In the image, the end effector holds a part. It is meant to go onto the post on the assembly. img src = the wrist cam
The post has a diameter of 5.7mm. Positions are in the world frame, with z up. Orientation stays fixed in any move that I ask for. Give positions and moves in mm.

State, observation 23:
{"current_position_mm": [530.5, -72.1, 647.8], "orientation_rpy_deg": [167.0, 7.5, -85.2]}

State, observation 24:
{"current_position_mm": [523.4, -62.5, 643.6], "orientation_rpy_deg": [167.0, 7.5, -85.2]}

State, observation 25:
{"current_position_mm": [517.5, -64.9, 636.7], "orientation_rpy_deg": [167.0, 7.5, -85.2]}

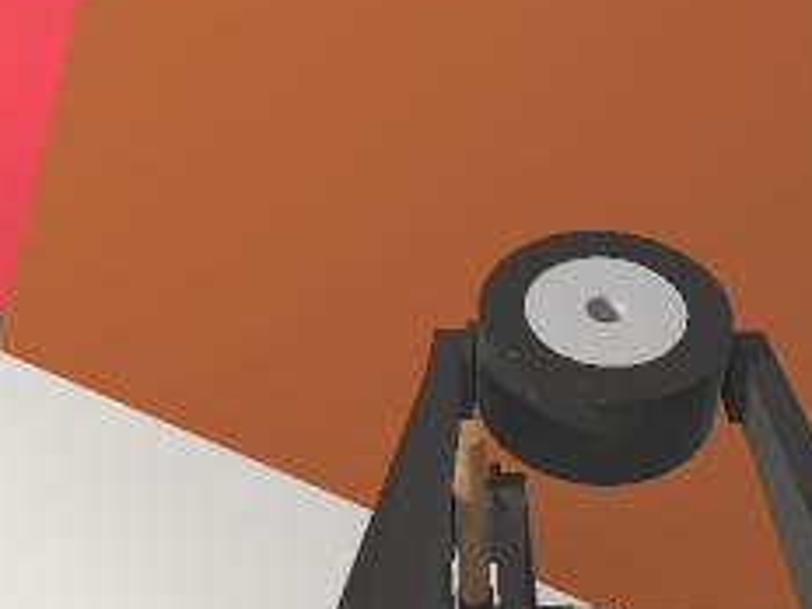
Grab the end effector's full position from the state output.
[517.5, -64.9, 636.7]

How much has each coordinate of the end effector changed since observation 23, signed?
[-13.0, 7.2, -11.1]
